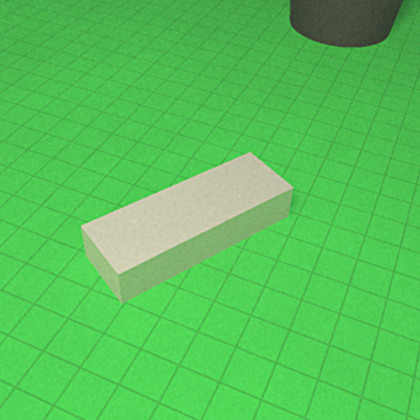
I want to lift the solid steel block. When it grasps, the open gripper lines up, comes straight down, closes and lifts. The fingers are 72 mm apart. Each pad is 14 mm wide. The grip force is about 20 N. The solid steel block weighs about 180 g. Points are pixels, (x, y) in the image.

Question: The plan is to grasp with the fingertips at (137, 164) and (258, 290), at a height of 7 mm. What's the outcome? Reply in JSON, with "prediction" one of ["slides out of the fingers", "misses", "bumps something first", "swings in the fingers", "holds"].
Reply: {"prediction": "holds"}
